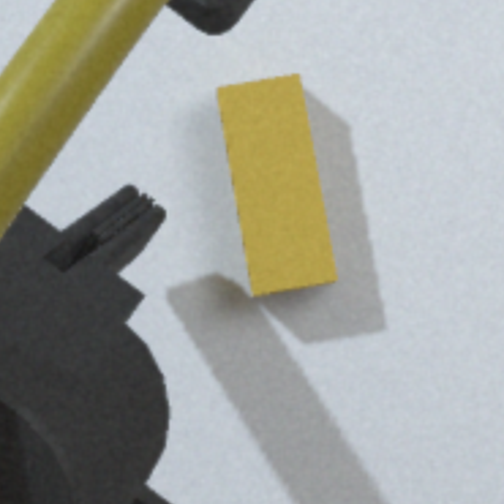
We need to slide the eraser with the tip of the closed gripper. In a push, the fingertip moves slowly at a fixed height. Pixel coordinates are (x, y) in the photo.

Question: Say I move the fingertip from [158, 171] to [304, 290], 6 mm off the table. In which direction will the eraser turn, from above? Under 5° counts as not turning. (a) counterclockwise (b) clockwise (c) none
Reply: a
